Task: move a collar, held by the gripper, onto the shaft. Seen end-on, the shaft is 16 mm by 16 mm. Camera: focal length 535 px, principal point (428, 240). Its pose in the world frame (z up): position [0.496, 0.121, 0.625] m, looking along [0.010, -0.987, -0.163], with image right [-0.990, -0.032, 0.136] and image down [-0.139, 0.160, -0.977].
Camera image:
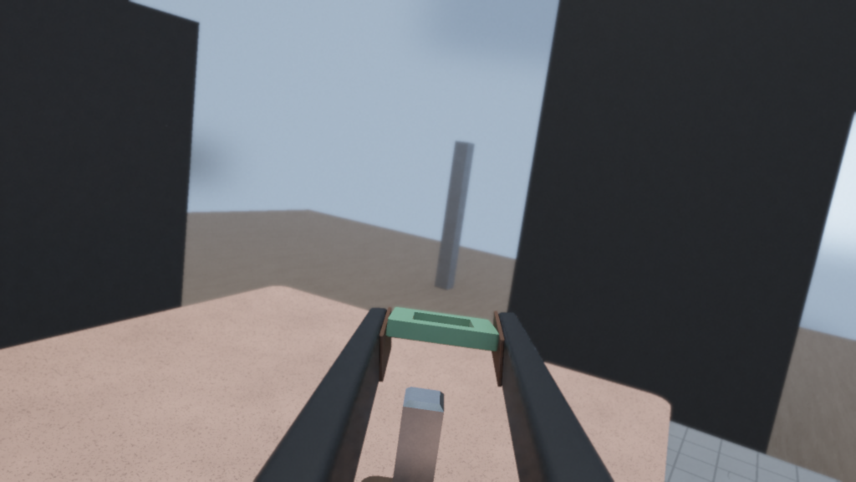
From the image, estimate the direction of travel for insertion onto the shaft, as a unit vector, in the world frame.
[0.00, 0.00, -1.00]
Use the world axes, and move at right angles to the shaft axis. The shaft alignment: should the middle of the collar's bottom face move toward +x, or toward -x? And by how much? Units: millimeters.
+x, 1.8 mm
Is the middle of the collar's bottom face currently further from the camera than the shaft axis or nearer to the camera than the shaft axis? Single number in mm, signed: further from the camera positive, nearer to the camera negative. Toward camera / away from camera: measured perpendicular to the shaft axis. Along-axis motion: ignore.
-23.2
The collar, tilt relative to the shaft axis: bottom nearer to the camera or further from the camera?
Nearer
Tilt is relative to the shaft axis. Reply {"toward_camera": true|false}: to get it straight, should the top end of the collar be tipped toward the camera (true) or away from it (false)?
{"toward_camera": true}
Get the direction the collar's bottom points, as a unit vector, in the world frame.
[0.00, 0.18, -0.98]
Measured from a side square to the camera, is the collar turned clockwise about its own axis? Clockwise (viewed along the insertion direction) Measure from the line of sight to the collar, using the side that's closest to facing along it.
No
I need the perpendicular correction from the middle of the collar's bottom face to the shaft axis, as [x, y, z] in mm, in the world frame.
[1.8, -23.3, 0.0]
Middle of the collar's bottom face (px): (440, 335)
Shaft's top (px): (424, 395)
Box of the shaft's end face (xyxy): [409, 386, 440, 404]
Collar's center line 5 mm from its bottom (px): (442, 320)
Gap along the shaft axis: 33.5 mm
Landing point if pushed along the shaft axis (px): (427, 425)
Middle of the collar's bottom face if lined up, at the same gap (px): (436, 314)
